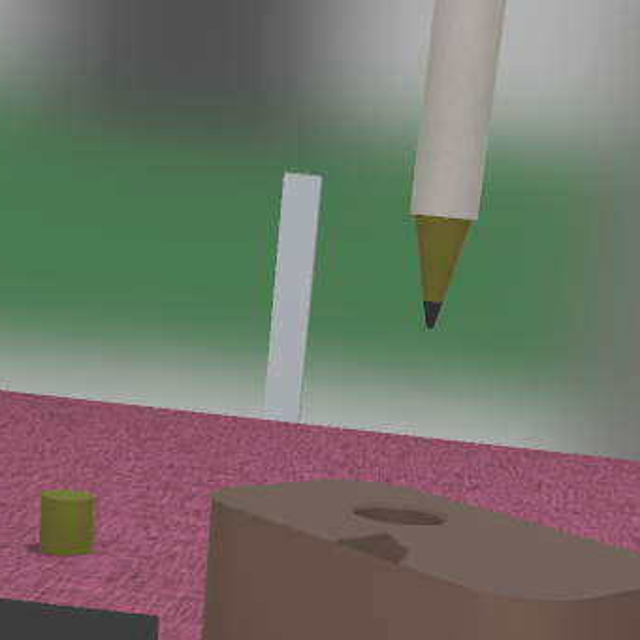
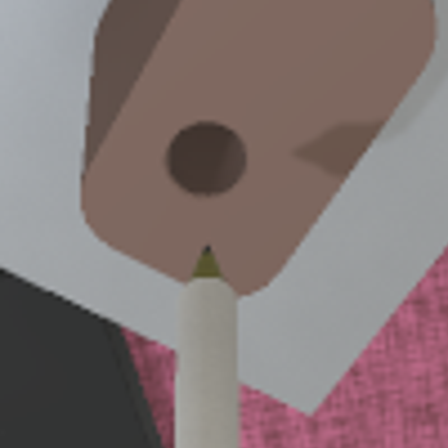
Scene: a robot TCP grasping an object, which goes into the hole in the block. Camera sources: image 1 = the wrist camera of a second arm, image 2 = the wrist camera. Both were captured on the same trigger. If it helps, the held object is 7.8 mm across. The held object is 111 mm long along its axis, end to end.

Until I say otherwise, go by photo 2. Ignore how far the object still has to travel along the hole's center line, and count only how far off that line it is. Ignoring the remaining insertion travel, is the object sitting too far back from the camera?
No.
